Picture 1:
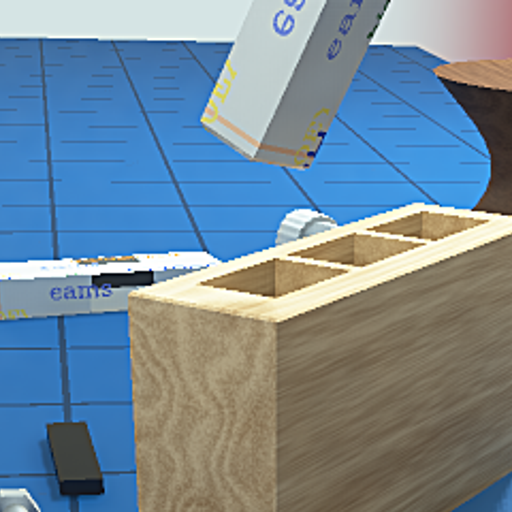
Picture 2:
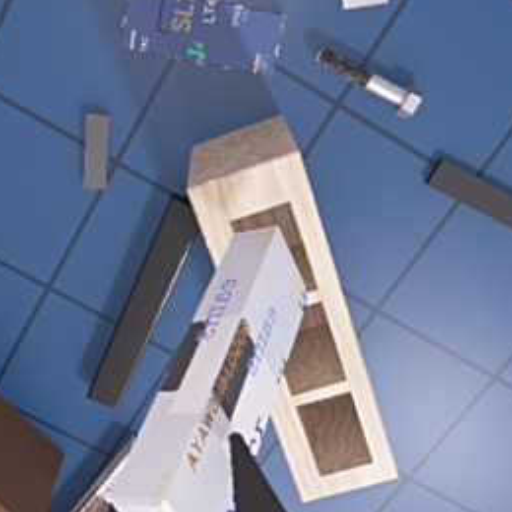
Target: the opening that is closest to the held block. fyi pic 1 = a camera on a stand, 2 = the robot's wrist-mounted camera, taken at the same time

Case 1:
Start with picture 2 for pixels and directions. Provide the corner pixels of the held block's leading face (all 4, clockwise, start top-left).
(239, 233), (276, 227), (305, 290), (269, 295)
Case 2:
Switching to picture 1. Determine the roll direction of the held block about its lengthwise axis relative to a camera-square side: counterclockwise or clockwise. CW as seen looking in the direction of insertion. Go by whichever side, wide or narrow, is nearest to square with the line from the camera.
Clockwise
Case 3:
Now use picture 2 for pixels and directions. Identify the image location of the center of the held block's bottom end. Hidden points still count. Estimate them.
(272, 262)
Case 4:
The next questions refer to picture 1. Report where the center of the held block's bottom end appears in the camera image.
(254, 150)
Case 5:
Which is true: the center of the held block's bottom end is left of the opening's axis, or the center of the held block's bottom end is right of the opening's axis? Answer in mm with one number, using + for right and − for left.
-4
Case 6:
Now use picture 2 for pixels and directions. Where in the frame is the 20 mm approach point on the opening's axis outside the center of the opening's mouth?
(279, 281)
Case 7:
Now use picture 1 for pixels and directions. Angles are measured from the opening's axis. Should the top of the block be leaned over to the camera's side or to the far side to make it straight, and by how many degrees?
To the far side, 2 degrees.
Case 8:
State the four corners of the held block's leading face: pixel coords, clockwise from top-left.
(204, 129), (259, 140), (301, 169), (249, 160)
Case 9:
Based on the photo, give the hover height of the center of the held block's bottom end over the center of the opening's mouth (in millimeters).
24
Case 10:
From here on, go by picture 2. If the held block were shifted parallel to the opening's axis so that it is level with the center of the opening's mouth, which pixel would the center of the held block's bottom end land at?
(267, 233)
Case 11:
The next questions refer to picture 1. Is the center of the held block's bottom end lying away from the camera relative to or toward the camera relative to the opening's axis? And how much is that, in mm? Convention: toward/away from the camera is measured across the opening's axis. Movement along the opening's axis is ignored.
6 mm toward
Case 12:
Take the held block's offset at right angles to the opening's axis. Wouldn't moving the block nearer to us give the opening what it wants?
No
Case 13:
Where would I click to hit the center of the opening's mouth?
(275, 277)
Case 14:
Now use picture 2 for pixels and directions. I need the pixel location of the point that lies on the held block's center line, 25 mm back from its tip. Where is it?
(246, 329)
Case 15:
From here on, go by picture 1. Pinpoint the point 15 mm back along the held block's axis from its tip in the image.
(291, 69)
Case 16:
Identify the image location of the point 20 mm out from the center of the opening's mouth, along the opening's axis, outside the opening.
(275, 165)
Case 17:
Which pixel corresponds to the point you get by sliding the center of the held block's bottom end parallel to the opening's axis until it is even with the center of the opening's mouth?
(255, 284)
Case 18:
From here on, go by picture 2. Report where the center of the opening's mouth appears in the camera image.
(274, 255)
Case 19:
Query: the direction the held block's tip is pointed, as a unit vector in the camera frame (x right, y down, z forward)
[0.34, -0.65, 0.68]
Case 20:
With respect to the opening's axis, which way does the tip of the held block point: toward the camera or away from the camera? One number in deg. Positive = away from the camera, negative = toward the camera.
-16
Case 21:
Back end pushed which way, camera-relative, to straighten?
Toward the camera.
